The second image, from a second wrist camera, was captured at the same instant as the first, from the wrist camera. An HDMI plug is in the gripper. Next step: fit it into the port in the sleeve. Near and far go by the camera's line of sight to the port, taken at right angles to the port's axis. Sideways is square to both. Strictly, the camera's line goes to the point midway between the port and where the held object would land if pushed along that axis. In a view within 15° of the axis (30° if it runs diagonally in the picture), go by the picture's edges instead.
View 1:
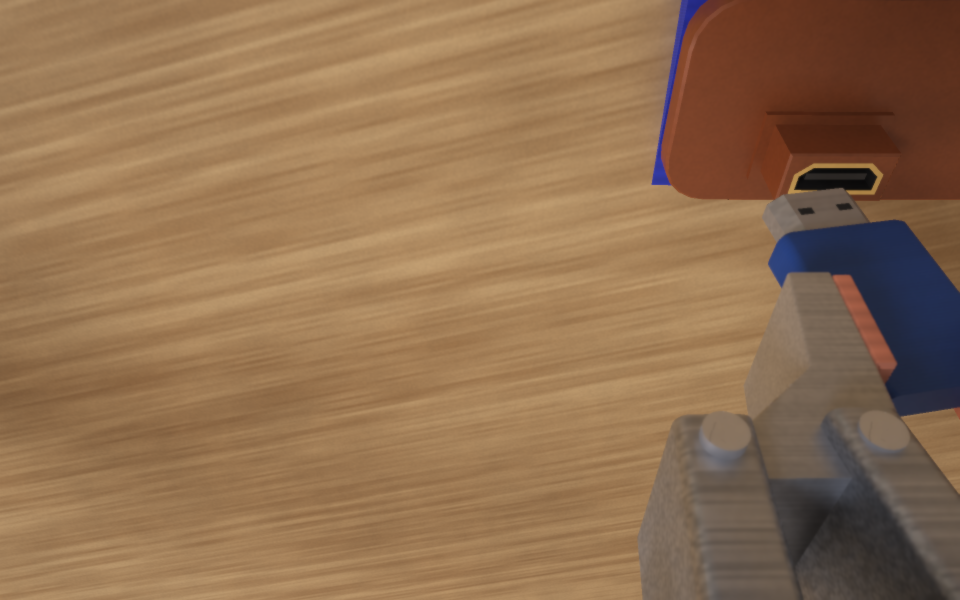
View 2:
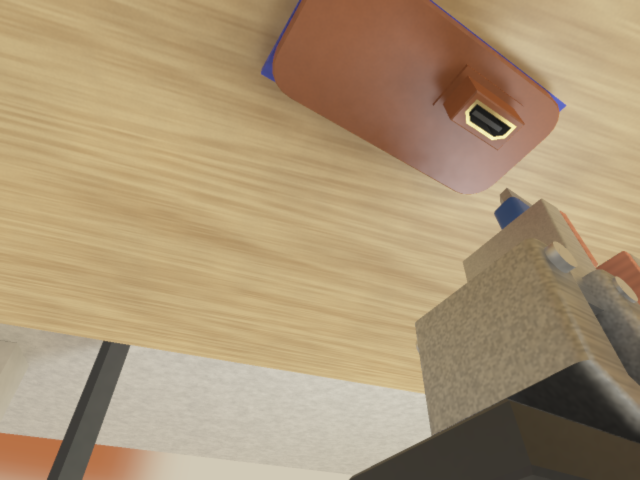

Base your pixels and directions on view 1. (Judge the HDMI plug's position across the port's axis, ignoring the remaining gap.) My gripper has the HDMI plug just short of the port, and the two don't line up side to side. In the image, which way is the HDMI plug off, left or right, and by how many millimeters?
Left, 6 mm

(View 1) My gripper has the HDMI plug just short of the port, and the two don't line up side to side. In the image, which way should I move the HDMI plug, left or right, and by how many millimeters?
Right, 6 mm

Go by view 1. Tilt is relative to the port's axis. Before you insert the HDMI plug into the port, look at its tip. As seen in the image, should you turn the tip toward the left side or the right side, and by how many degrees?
The right side, 4.3 degrees

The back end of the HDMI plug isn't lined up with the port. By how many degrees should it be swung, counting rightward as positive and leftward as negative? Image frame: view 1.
-4.3°

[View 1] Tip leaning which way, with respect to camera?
Toward the camera.

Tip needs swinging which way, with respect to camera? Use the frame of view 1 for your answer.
Away from the camera.

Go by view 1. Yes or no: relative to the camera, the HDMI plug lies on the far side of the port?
No
